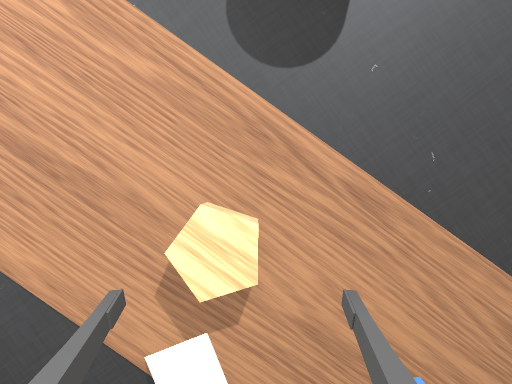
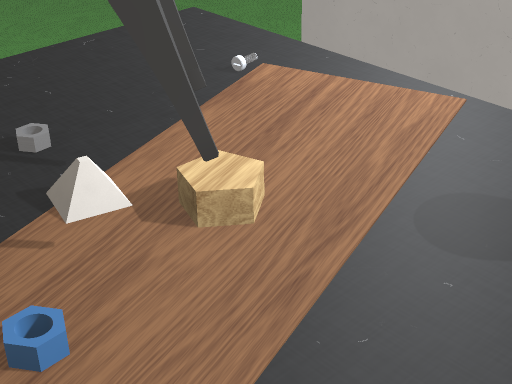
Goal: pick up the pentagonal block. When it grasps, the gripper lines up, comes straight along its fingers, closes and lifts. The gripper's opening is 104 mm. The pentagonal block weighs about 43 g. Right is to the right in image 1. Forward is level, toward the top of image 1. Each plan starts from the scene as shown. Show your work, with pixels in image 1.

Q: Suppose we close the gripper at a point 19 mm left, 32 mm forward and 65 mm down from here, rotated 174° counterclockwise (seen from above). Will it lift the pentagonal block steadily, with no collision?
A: Open fingertips: (136, 208) and (286, 223)
Their height above the table: 10 mm
Way in: clear.
The fingers overlap it by 20 mm from their tips.
Width at the pads: 42 mm
Once gripped, the pads press on it about 20° from head-on.
Weight: about 43 g
Center of mass: (218, 249)
The pads can hold that.
Answer: Yes

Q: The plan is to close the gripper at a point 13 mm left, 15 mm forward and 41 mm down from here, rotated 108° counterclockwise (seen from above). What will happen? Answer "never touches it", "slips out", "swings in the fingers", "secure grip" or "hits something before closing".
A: Open fingertips: (190, 166) and (242, 327)
Their height above the table: 33 mm
Way in: clear.
Between the pads: nothing. They close 4 mm short of it.
Answer: never touches it

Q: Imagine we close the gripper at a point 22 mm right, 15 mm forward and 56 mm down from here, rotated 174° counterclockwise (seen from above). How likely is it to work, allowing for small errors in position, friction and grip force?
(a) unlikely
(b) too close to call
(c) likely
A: Open fingertips: (194, 235) and (351, 251)
Their height above the table: 19 mm
Way in: a finger hits the pentagonal block at (191, 225).
Answer: a

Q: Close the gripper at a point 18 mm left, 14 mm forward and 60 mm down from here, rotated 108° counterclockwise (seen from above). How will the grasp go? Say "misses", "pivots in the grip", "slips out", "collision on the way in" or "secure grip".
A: Open fingertips: (189, 170) and (236, 316)
Their height above the table: 14 mm
Way in: clear.
The fingers overlap it by 17 mm from their tips.
Width at the pads: 58 mm
Once gripped, the pads press on it head-on.
Weight: about 43 g
Center of mass: (218, 249)
The pads can hold that.
Answer: secure grip
